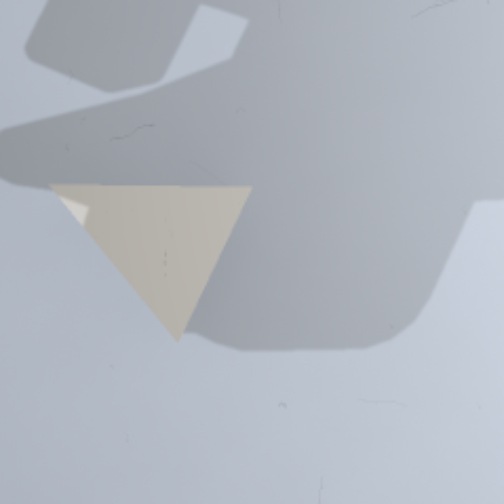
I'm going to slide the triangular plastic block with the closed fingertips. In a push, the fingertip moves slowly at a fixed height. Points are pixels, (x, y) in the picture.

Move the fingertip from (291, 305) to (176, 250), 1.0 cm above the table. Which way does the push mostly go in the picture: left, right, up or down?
left

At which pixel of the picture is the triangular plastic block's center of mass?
(158, 240)

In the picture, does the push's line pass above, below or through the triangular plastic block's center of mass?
Through it

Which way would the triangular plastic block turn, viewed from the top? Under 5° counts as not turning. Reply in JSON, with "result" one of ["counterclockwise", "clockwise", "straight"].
{"result": "straight"}
